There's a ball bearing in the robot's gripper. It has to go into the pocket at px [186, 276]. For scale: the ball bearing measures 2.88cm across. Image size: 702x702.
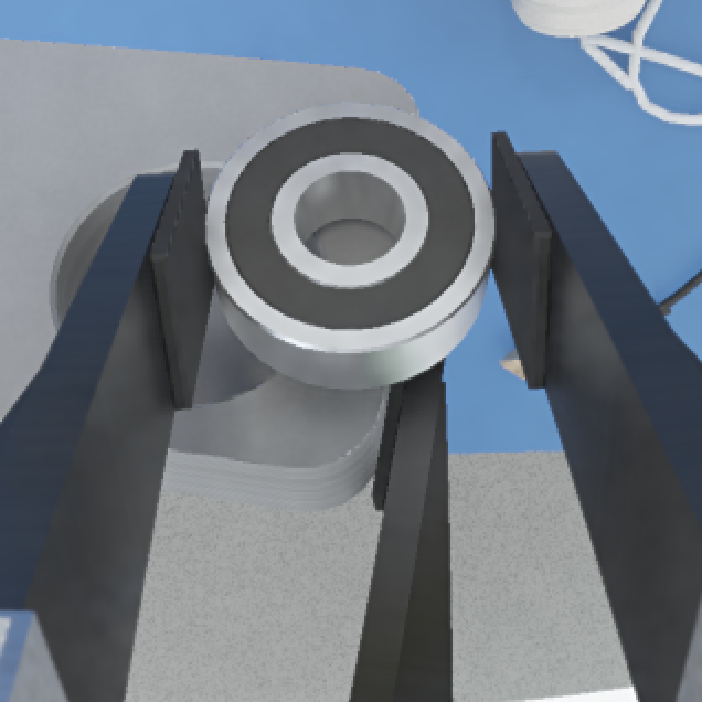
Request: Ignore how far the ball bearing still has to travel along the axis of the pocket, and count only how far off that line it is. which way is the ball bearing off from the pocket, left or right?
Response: right
